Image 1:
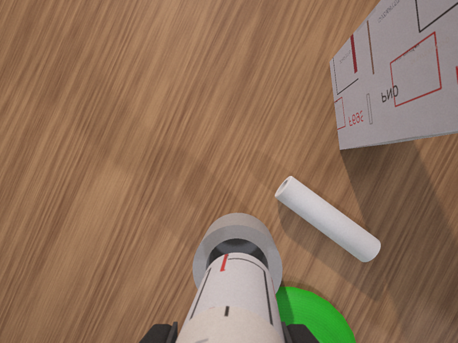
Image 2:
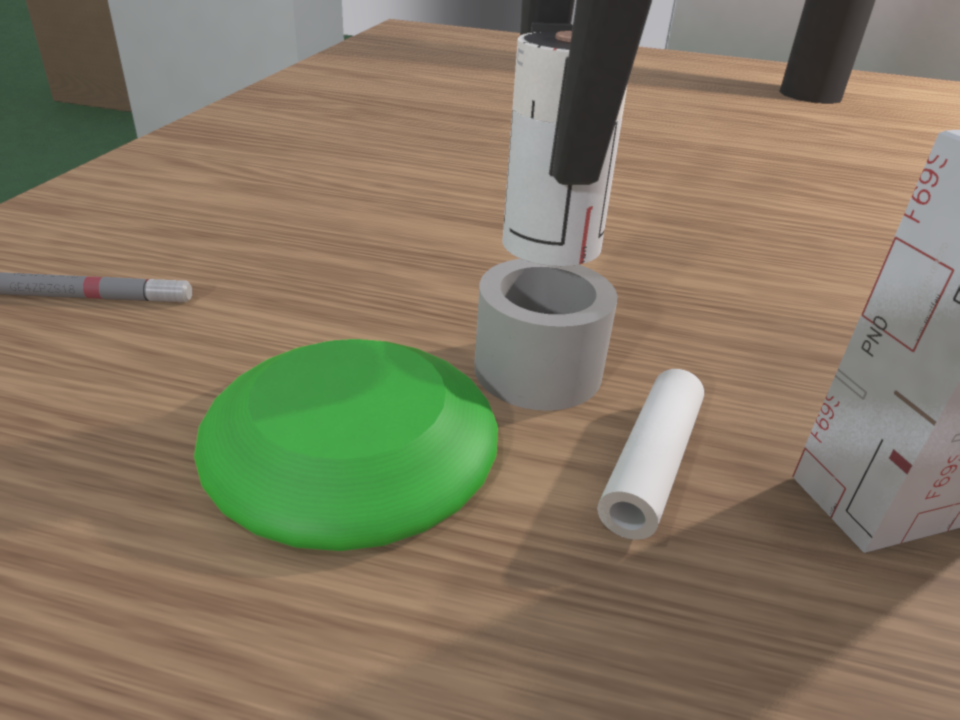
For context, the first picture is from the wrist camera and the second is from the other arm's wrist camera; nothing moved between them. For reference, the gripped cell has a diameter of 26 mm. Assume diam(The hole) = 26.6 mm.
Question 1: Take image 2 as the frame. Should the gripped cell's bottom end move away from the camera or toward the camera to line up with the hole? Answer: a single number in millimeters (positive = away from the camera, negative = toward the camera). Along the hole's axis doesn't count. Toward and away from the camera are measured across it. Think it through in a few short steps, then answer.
Image 2: tip at x=551, y=245, hole at x=548, y=289
Image 1: tip at x=237, y=287, hole at x=237, y=269
Let g be the gap along the axis, d the offset away from image 2's camera, and s the offset to the right in image 2
s ≈ -0.6 mm
In image 2 it looks 11.5 mm out along the axis: 0.88 g + 0.48 d = 11.5
In image 1 it looks 0.5 mm across the axis (right is positive): -0.96 d + 0.29 s = 0.5
Solving: g = 13.5 mm, d = -0.7 mm
=> +0.7
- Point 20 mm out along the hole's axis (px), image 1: x=235, y=294
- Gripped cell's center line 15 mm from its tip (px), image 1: x=235, y=311
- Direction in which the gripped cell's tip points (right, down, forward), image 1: [0.08, -0.01, 1.00]
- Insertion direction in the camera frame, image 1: [0.05, -0.01, 1.00]
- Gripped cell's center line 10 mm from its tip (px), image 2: x=555, y=209
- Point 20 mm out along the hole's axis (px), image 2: x=557, y=221
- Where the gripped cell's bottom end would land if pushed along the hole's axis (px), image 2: x=545, y=290
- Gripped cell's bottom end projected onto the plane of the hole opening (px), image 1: x=238, y=271
